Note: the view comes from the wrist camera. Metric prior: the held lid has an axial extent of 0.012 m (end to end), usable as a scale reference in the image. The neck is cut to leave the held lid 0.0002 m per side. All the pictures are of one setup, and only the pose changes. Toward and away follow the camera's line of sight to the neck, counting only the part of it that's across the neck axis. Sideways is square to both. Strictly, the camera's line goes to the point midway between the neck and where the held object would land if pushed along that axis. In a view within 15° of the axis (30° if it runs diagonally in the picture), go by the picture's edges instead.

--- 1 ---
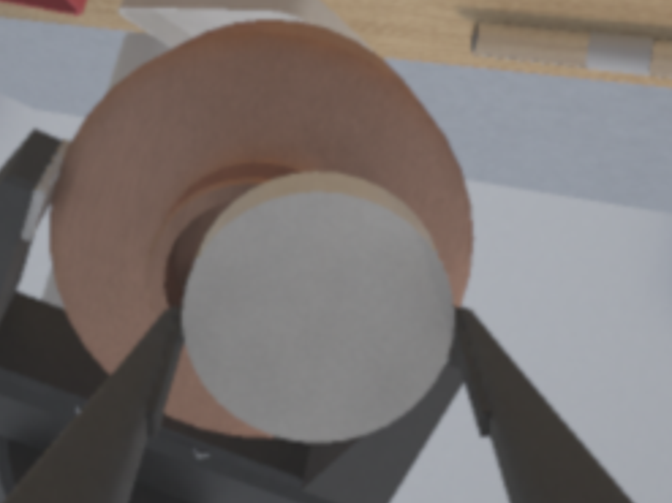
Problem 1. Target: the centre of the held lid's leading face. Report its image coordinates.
(318, 292)
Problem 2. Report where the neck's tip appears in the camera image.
(253, 284)

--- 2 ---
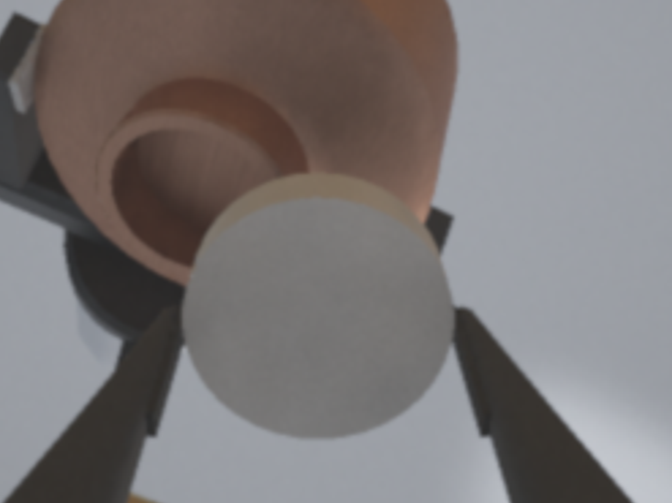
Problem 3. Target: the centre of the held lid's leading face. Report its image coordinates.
(318, 290)
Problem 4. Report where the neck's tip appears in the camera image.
(191, 203)

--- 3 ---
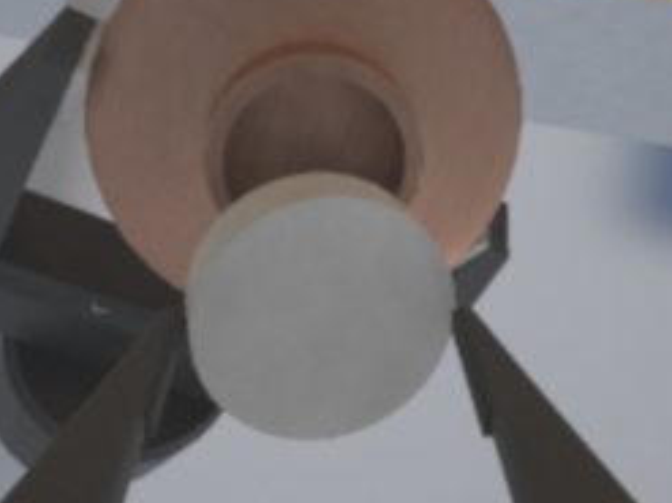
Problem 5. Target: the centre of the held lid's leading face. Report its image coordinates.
(311, 290)
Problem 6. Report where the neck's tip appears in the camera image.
(315, 164)

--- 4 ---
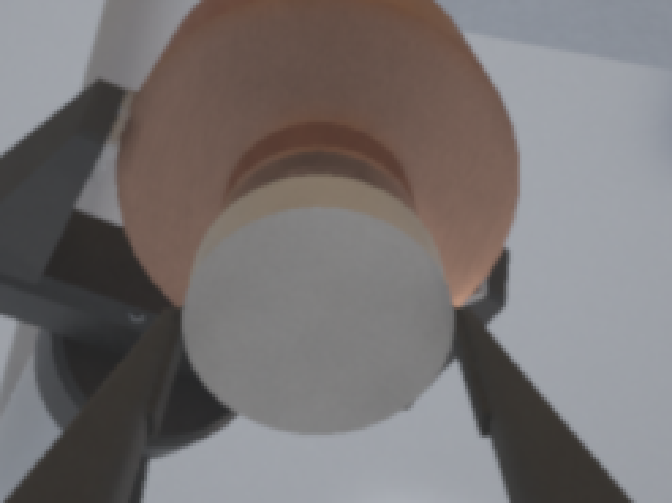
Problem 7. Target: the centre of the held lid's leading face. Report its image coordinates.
(318, 288)
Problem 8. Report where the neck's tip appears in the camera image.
(318, 241)

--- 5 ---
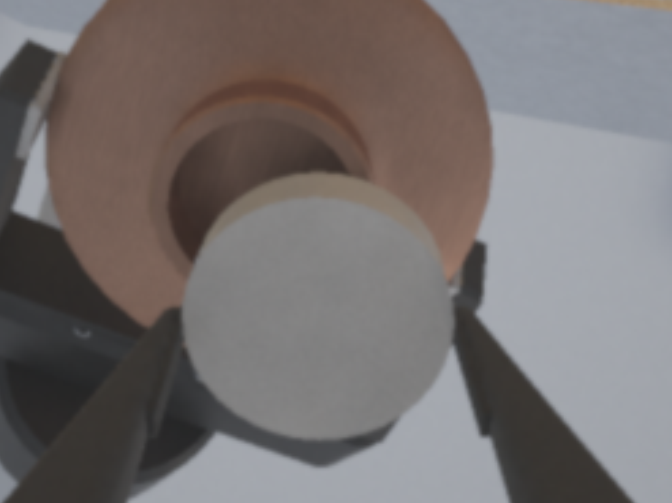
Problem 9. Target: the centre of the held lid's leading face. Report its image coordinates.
(319, 290)
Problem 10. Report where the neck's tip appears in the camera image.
(262, 209)

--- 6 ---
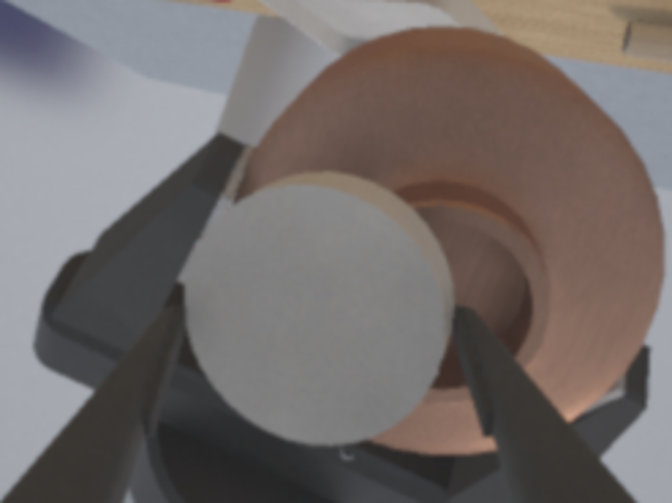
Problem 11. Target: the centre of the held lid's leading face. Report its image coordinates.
(328, 294)
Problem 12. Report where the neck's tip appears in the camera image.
(439, 307)

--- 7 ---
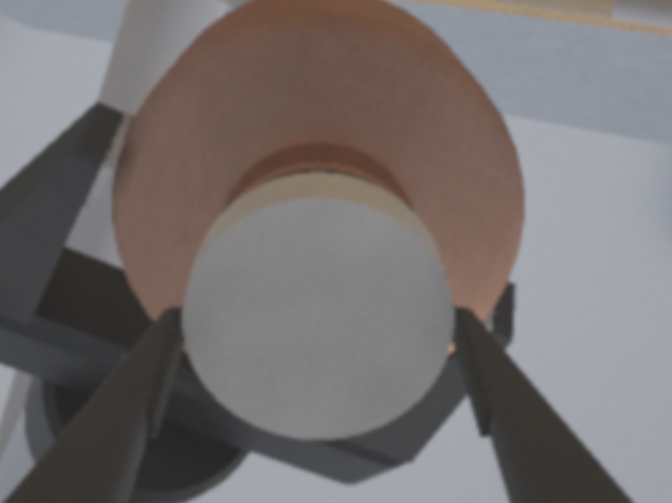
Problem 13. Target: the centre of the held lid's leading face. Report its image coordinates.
(318, 290)
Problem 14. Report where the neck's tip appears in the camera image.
(318, 263)

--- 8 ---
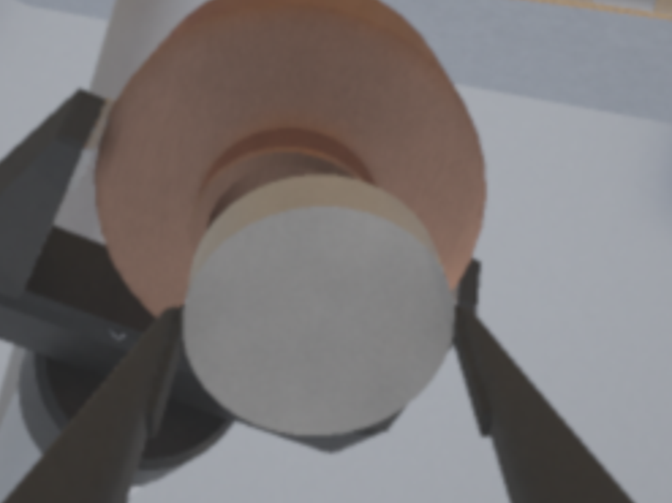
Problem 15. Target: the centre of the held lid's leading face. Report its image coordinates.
(315, 288)
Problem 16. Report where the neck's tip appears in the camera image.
(287, 241)
